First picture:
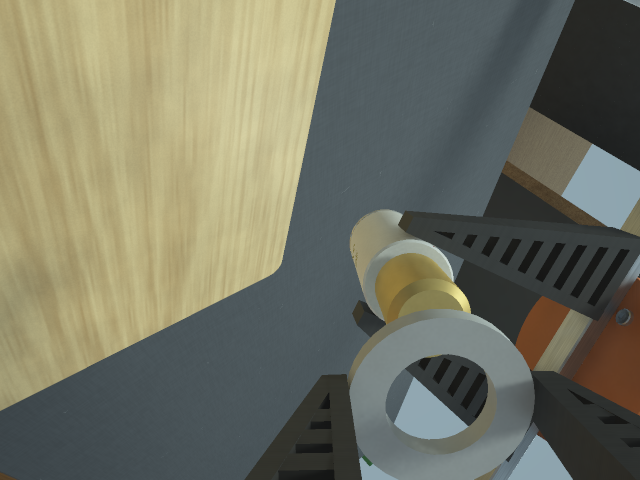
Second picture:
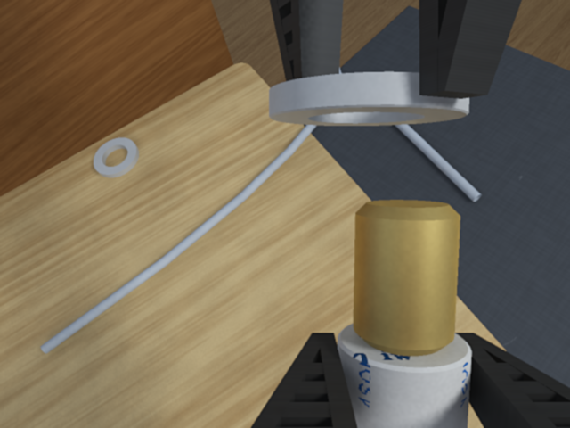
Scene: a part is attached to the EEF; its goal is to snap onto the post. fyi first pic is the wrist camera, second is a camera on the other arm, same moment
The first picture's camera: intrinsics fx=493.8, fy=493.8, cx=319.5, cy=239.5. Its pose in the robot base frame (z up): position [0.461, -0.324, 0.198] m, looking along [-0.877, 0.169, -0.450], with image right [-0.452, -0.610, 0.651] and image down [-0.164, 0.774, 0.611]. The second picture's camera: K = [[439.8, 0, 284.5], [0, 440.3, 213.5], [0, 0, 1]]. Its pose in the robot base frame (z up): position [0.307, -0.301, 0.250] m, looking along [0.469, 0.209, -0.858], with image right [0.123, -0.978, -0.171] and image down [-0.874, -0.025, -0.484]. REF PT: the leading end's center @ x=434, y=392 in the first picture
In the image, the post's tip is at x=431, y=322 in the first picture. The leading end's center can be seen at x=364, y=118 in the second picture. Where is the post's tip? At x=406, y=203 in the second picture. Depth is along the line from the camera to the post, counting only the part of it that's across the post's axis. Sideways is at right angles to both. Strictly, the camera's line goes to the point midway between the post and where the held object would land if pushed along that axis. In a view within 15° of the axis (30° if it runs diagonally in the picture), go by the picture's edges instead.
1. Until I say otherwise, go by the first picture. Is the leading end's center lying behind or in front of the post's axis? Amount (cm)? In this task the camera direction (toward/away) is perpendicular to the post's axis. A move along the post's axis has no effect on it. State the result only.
0.6 cm behind
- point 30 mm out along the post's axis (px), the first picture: x=473, y=393
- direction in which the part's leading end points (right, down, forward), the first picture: [-0.01, -0.22, 0.97]
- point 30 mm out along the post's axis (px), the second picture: x=412, y=37
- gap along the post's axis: 1.6 cm
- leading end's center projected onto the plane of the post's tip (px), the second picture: x=363, y=204
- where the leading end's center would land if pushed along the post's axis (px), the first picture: x=418, y=356
